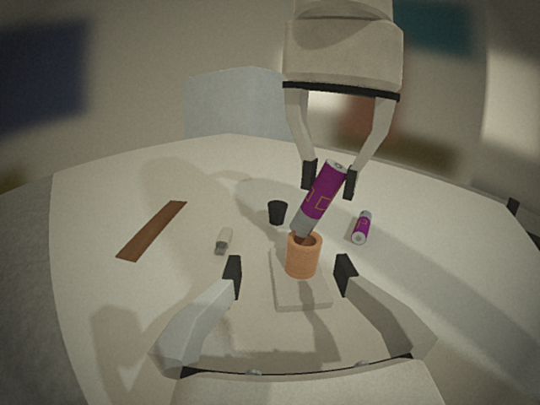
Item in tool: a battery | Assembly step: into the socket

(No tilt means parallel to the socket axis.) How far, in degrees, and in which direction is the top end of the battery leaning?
20° to the right
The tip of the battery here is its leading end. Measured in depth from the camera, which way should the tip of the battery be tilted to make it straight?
Toward the camera
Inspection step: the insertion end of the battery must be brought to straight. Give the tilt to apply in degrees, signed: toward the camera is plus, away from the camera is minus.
6°
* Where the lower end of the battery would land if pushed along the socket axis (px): (298, 233)
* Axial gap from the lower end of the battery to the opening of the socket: 4.8 mm
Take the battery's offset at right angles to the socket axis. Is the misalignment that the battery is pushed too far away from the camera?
Yes
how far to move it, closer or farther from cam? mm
closer, 5.6 mm
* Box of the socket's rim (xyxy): [293, 231, 316, 245]
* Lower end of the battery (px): (299, 229)
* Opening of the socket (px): (305, 238)
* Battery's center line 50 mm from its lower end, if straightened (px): (305, 178)
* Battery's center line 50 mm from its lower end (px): (325, 186)
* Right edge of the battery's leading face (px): (309, 234)
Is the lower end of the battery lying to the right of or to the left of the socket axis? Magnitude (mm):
Left, 6.4 mm
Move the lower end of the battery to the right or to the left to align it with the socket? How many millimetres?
Right, 6.4 mm
